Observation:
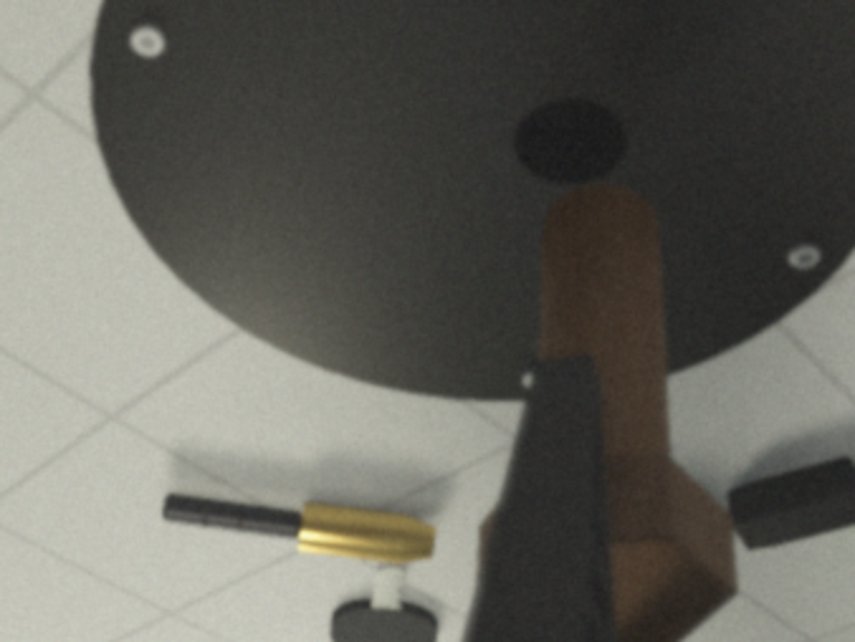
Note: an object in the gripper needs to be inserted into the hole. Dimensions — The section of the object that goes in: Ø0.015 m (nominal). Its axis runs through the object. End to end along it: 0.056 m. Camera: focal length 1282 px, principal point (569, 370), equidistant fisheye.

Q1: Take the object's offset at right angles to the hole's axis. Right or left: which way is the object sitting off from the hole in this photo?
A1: right
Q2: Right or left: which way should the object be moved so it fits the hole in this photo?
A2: left
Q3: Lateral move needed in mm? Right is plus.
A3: -4 mm
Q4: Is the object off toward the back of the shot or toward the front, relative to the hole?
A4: Toward the back
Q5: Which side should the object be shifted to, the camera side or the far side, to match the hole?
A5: The camera side, 5 mm.
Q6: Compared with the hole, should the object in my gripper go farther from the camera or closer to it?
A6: It should go closer to the camera.
